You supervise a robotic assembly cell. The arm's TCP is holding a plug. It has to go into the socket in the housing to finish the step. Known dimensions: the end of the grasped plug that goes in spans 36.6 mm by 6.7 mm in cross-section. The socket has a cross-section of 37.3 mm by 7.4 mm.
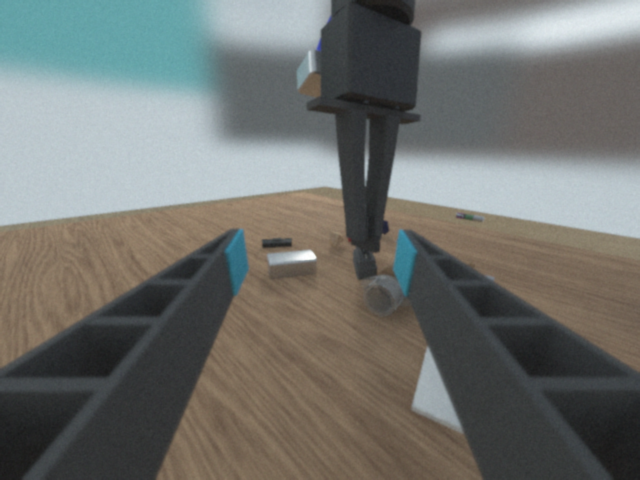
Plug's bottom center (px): [364, 248]
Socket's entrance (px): [365, 251]
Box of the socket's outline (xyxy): [359, 245, 371, 259]
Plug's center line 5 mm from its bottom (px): [364, 243]
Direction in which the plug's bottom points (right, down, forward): [0.00, 0.97, 0.23]
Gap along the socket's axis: 6.4 mm
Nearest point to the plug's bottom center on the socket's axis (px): [365, 246]
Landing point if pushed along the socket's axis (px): [364, 254]

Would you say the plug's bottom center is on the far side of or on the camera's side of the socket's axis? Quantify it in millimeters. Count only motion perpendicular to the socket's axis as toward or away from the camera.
Hard to tell from this view: probably between 11.0 mm to the camera's side and 1.0 mm to the far side. I'd look again from closer, or from another side.

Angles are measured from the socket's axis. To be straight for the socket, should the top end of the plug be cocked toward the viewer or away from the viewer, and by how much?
Toward the viewer, 6°

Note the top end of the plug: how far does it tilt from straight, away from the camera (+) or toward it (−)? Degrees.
6°

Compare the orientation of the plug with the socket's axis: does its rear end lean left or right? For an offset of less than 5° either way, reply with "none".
none

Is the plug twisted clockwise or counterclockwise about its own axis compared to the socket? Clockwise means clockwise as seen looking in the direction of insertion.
Counterclockwise
